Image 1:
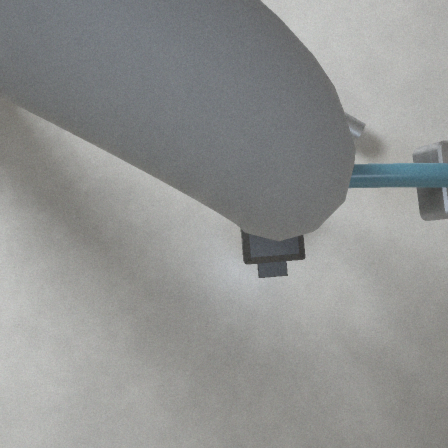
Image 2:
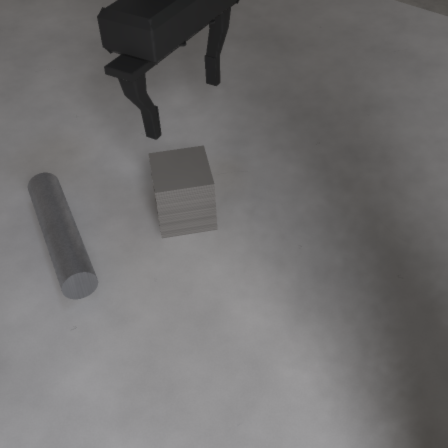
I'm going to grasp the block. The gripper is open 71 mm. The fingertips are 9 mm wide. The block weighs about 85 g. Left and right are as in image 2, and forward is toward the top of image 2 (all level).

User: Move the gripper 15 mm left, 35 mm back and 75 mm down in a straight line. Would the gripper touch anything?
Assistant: Yes.
